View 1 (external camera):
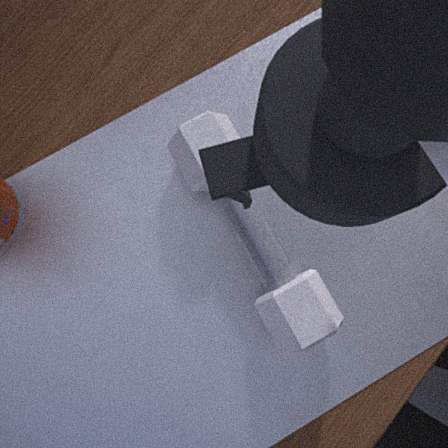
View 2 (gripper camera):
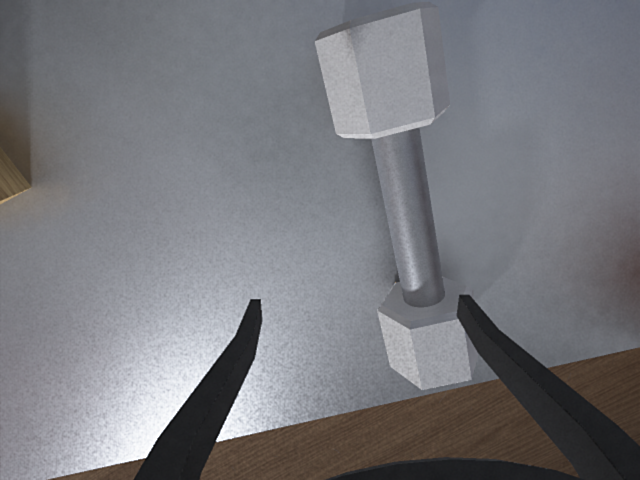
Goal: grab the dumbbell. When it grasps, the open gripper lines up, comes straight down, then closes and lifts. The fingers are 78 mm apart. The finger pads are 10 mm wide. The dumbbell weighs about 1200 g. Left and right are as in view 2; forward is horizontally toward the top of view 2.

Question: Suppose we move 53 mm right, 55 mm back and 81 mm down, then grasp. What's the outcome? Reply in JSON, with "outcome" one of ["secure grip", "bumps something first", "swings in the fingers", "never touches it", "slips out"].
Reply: {"outcome": "swings in the fingers"}

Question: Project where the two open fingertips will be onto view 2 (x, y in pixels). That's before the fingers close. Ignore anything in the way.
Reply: [365, 314] and [488, 311]

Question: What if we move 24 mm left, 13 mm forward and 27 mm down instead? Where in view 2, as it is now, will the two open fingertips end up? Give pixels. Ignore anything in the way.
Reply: [213, 252] and [389, 249]

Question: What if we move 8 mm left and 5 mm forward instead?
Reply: [241, 299] and [439, 295]

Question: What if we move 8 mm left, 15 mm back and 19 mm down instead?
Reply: [250, 316] and [422, 312]

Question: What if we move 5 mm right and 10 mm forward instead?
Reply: [272, 288] and [472, 284]

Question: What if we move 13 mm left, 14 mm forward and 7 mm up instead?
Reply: [222, 287] and [433, 283]

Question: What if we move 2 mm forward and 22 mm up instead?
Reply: [254, 340] and [479, 335]

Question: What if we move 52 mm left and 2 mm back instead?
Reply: [129, 314] and [326, 310]

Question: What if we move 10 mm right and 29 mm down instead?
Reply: [290, 275] and [459, 272]
